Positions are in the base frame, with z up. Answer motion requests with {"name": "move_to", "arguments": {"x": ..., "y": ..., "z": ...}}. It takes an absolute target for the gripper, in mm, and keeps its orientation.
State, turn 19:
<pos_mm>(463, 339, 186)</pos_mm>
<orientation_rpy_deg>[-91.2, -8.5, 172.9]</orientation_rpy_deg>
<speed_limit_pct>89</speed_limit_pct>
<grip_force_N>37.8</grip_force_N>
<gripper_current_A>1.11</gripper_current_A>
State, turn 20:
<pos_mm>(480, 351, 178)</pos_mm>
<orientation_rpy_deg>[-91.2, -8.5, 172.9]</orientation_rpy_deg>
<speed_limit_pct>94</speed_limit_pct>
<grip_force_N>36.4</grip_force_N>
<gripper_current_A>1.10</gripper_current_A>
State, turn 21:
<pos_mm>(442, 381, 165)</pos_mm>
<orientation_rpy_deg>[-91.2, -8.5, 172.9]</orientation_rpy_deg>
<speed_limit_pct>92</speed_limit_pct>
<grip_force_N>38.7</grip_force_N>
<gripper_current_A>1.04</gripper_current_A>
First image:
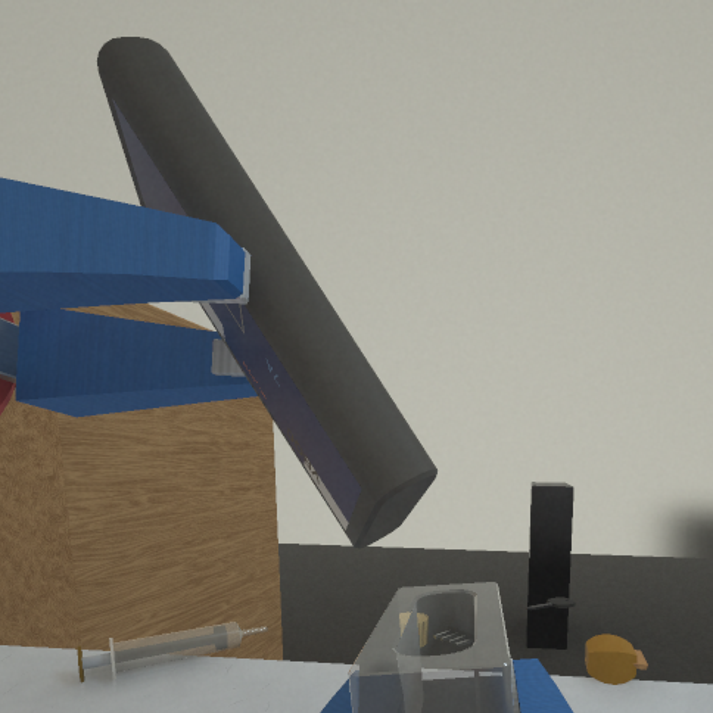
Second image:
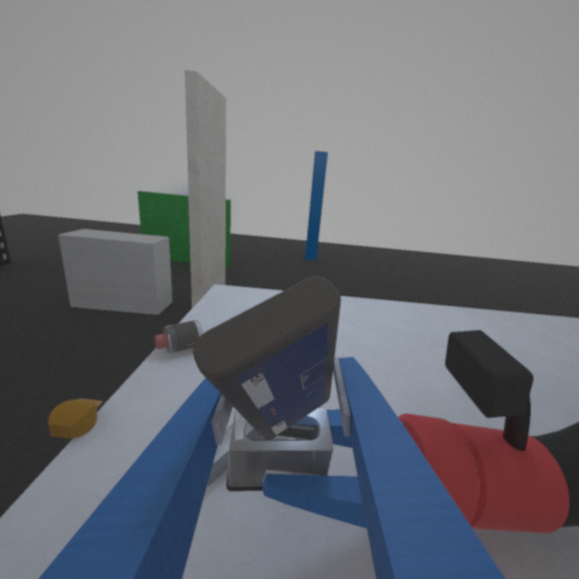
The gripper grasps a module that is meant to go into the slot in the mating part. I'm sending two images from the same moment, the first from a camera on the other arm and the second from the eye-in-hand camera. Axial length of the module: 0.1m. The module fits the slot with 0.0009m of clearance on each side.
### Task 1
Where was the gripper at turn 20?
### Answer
(480, 351, 178)

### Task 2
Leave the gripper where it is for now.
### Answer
{"name": "move_to", "arguments": {"x": 442, "y": 381, "z": 165}}
